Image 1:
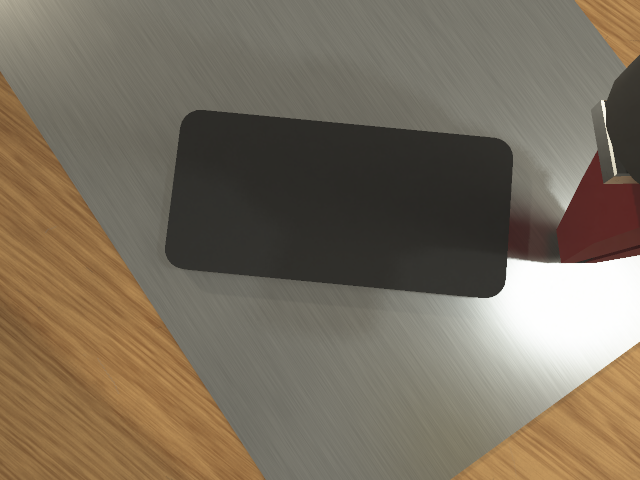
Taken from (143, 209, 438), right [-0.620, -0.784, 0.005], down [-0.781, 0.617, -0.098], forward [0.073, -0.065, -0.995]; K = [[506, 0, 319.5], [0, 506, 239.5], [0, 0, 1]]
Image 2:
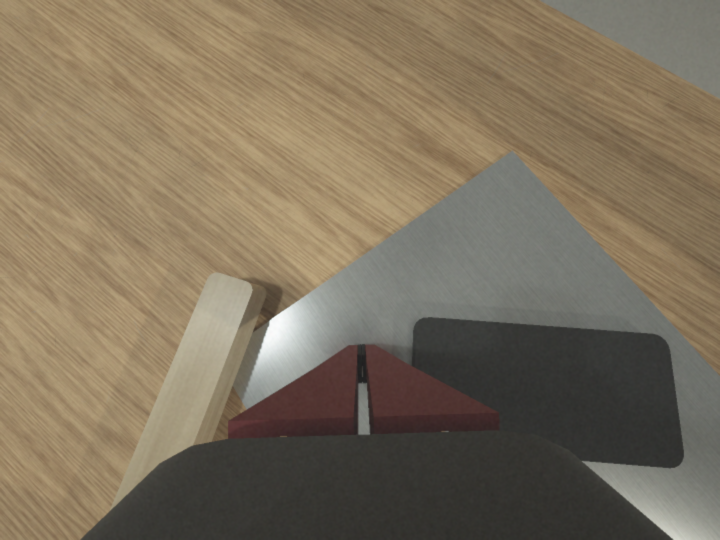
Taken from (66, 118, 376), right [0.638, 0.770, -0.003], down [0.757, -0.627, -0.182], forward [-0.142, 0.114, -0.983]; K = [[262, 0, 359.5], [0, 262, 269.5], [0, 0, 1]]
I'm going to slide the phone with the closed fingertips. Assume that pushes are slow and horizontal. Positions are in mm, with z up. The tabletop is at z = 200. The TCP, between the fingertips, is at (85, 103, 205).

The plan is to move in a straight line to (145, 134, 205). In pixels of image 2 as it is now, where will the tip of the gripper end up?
(464, 402)

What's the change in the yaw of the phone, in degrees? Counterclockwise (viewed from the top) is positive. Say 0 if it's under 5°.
11

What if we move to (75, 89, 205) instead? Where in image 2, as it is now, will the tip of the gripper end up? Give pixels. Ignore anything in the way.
(334, 359)
